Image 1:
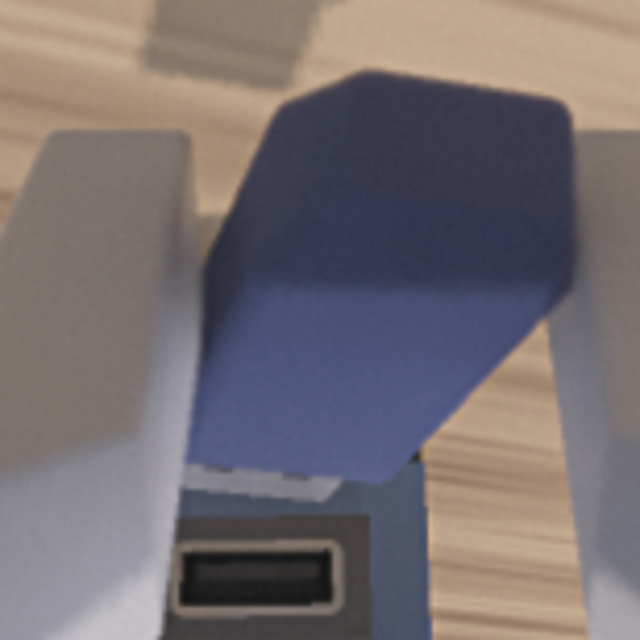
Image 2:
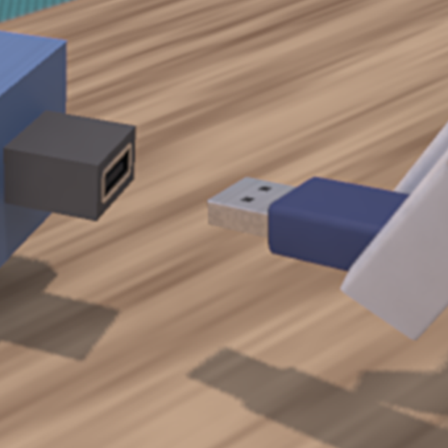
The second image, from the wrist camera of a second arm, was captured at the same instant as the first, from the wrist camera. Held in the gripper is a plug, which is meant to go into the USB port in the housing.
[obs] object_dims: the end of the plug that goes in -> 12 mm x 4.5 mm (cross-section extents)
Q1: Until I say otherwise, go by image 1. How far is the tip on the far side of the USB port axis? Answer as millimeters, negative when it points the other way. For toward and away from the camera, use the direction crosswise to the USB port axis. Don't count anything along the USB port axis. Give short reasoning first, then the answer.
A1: Image 1: tip at [243, 463], USB port at [256, 578]
Image 2: tip at [226, 200], USB port at [116, 172]
Let g be the gap along the axis, d the offset away from image 1's camera, and s the offset to the right in image 1
s ≈ 0.4 mm
In image 1 it looks 8.0 mm out along the axis: 0.35 g + 0.94 d = 8.0
In image 2 it looks 18.8 mm out along the axis: 0.95 g + 0.18 d - 0.25 s = 18.8
Solving: g = 19.7 mm, d = 1.2 mm
Answer: 1.2
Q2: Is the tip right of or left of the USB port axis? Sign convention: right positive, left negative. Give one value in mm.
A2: 0.4
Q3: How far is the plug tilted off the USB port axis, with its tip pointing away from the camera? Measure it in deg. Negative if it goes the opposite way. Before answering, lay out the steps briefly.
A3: Tip at [243, 463]
30 mm back along its center line: [353, 303]
If it were straight, that would be at [207, 240]
The difference has a component of 73.7 px closer to the camera
At about 15.92 px/mm, that's 73.7 / 15.92 = 4.6 mm
Its tail end leans asin(4.6 / 30) = 9° that way, so its tip points farther from the camera
Answer: 9
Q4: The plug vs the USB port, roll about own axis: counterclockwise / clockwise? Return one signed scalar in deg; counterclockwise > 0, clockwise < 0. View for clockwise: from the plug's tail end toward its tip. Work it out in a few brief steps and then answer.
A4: Across its tip, its midline runs from [158, 455] to [326, 472]
Matched to the USB port, that would run from [158, 457] to [326, 470]
So it's rolled about 1° clockwise
Answer: -1
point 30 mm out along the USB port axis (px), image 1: [228, 415]
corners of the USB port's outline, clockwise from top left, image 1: [180, 551], [333, 548], [333, 605], [179, 607]
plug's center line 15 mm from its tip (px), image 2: [307, 217]
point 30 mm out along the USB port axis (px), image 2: [289, 204]
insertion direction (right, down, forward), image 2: [-0.88, -0.18, 0.45]
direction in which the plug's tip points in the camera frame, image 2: [-0.71, -0.18, 0.68]
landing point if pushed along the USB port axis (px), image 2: [116, 179]
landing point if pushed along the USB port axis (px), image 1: [259, 563]
